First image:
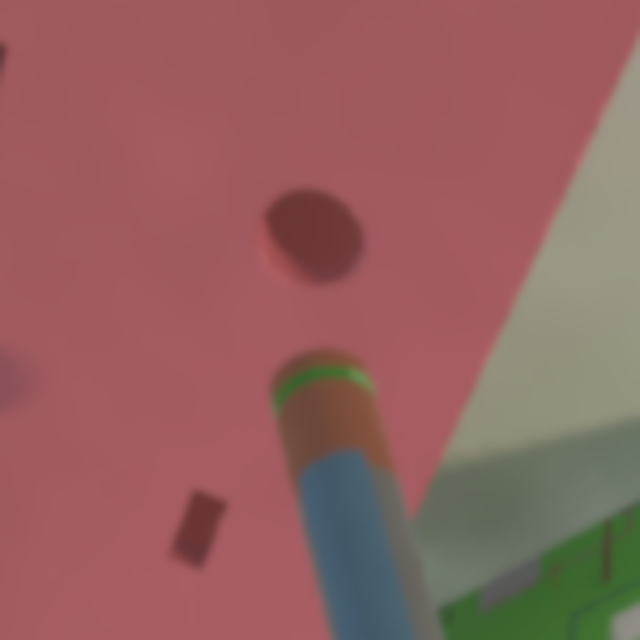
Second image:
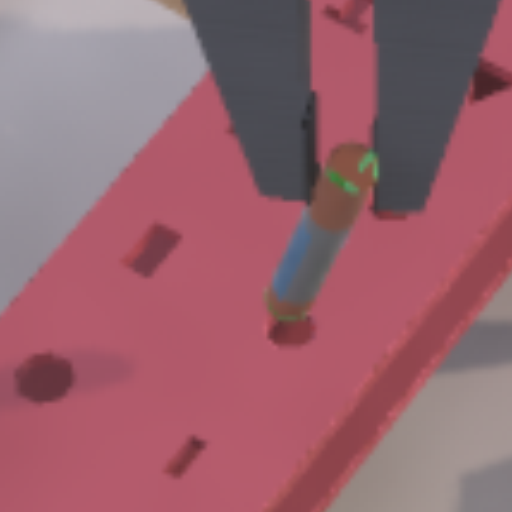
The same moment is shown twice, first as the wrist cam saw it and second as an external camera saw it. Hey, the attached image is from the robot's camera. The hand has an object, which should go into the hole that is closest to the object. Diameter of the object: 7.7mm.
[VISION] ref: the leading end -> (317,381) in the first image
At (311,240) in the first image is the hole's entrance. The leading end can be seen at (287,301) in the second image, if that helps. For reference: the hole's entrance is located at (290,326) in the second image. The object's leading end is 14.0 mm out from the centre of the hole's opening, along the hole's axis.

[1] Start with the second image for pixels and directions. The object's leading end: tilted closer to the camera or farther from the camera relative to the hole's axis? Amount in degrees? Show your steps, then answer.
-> Leading end at (287,301)
50 mm back along its center line: (330,212)
If it were straight, that would be at (257,124)
The difference has a component of 85.6 px closer to the camera
At about 5.52 px/mm, that's 85.6 / 5.52 = 15.5 mm
Its tail end leans asin(15.5 / 50) = 18° that way, so its leading end points farther from the camera
Answer: 18° farther
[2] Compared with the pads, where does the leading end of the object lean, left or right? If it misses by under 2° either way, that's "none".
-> Left
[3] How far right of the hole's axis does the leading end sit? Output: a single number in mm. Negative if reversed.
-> +0.3
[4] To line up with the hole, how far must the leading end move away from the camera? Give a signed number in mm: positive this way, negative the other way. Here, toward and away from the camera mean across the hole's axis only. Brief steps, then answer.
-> The second image: leading end at (287,301), hole at (290,326)
The first image: leading end at (317,381), hole at (311,240)
Let g be the gap along the axis, d the offset away from the second image's camera, and s the offset to the right in the second image
s ≈ 0.3 mm
In the second image it looks 4.1 mm out along the axis: 0.53 g + 0.85 d = 4.1
In the first image it looks 9.6 mm out along the axis: 0.48 g - 0.72 d - 0.49 s = 9.6
Solving: g = 14.2 mm, d = -4.1 mm
Answer: +4.1
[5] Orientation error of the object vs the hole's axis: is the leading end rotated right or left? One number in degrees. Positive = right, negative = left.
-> -10
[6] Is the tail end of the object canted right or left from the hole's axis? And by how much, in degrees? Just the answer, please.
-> 10° right
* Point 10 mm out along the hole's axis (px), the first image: (297,307)
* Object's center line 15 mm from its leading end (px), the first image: (358,531)
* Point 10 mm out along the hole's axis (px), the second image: (284,293)
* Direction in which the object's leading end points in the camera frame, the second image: [-0.29, 0.20, 0.94]
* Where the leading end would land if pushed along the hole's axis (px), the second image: (295,346)
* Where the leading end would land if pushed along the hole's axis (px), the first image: (334,285)
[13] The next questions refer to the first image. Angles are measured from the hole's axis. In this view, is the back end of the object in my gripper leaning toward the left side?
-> No
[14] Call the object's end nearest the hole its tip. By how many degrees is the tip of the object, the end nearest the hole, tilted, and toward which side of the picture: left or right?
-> 18° to the left
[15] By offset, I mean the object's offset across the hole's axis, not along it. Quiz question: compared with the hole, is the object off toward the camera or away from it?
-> Away from it
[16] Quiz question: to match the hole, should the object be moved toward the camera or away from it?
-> Toward it
